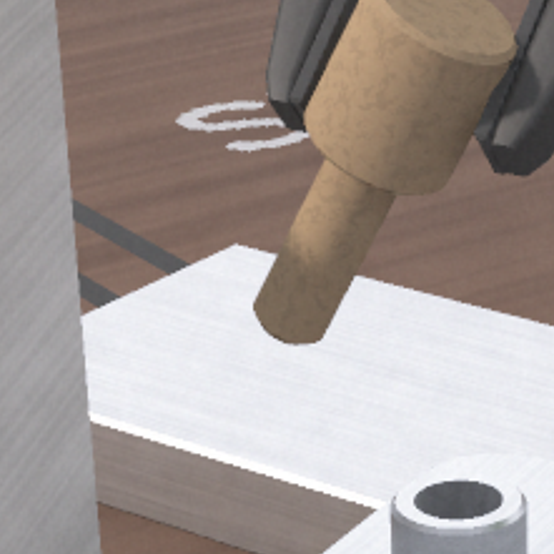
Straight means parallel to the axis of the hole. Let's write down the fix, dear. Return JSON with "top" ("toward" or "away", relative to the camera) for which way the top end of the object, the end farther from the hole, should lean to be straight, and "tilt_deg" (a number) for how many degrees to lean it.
{"top": "away", "tilt_deg": 12.0}
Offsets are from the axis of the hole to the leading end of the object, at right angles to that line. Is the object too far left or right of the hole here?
left
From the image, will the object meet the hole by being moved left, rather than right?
No
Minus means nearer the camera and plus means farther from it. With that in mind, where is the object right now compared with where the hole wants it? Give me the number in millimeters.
+4.0 mm
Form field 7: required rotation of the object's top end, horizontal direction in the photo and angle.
Left, 25.3°
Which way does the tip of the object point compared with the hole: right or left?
Left
